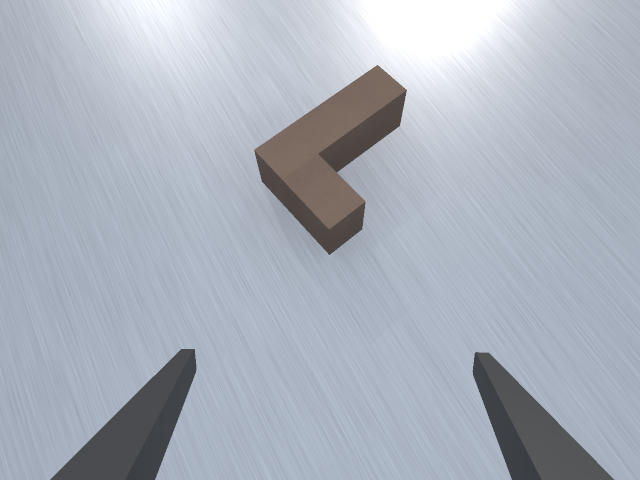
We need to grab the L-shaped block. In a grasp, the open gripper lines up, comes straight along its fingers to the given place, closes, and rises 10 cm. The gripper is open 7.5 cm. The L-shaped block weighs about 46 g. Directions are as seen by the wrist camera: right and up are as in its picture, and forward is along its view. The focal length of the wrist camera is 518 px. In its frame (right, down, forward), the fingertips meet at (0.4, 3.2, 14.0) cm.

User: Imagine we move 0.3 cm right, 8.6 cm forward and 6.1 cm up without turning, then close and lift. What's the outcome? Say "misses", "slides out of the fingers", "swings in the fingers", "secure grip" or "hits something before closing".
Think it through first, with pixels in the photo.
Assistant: Open fingertips: (250, 174) and (422, 174)
Their height above the table: 1.7 cm
Way in: clear.
The fingers overlap it by 1.7 cm from their tips.
Width at the pads: 3.7 cm
Once gripped, the pads press on it head-on.
Weight: about 46 g
Center of mass: (329, 156)
The pads can hold that.
Answer: secure grip
